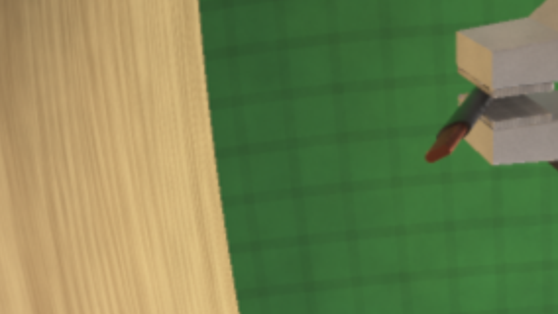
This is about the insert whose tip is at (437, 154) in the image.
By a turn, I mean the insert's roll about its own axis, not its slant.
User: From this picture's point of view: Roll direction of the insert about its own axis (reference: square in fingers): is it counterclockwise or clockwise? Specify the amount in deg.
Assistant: counterclockwise, 30°
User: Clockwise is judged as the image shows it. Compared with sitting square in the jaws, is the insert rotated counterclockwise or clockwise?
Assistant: counterclockwise
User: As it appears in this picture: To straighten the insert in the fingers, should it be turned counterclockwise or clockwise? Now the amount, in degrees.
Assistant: clockwise, 30°
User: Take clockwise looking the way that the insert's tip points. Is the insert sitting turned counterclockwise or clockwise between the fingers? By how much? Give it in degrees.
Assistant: clockwise, 30°
